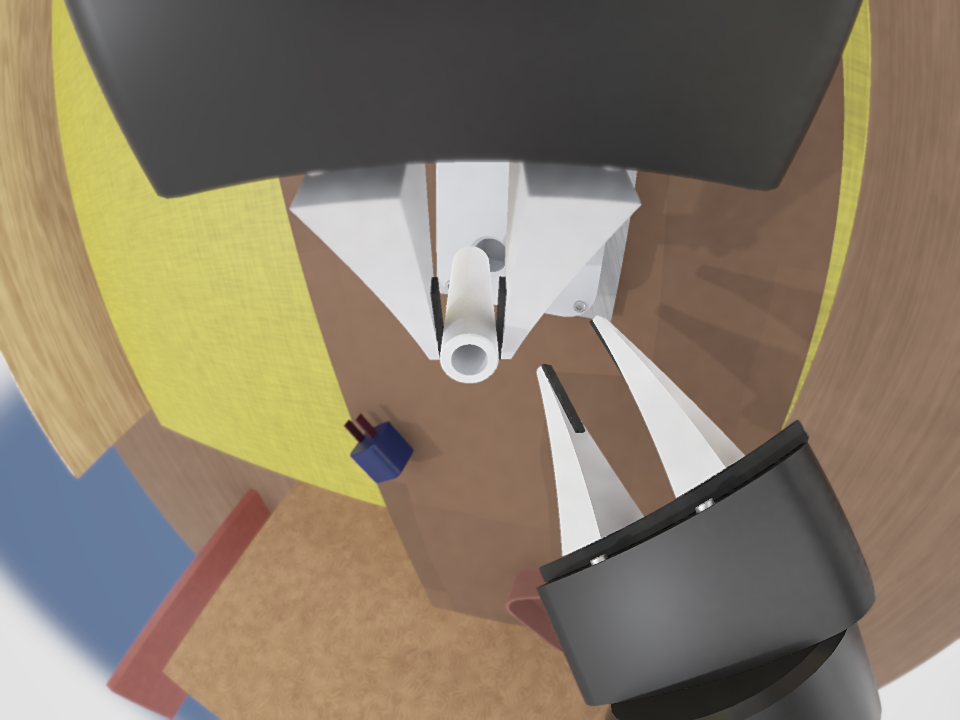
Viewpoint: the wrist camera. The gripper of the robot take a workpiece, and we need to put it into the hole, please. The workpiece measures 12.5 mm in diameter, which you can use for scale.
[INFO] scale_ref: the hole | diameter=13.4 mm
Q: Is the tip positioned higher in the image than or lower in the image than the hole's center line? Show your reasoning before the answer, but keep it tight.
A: Tip at (470, 263), hole at (489, 256)
Gap along the axis ≈ 14.1 mm
Pushed straight in, it lands at (482, 251)
Its miss has a component of 4.7 px toward the top of the picture
Scale that way ≈ 2.53 px/mm
Offset = 4.7 / 2.53 = 1.9 mm
Answer: higher
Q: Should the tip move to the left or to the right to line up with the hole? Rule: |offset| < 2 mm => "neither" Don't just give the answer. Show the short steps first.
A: Tip at (470, 263), hole at (489, 256)
Gap along the axis ≈ 14.1 mm
Pushed straight in, it lands at (482, 251)
Its miss has a component of 7.7 px to the left
Scale that way ≈ 2.62 px/mm
Offset = 7.7 / 2.62 = 2.9 mm
Answer: right
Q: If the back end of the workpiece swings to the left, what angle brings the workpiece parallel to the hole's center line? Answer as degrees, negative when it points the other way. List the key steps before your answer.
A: Tip at (470, 263)
50 mm back along its center line: (469, 335)
If it were straight, that would be at (407, 333)
The difference has a component of 59.2 px to the right
At about 3.98 px/mm, that's 59.2 / 3.98 = 14.9 mm
Its back end leans asin(14.9 / 50) = 17° that way, so its tip points to the left
Answer: 17
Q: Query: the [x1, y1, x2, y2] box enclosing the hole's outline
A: [472, 239, 507, 273]
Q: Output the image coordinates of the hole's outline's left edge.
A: (472, 254)
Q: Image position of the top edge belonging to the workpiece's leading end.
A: (470, 246)
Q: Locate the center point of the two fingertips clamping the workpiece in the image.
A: (470, 352)
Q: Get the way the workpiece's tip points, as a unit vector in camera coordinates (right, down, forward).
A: [-0.01, -0.55, 0.83]
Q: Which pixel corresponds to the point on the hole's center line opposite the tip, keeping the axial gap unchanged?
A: (479, 269)
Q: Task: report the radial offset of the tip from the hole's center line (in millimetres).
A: 3.5
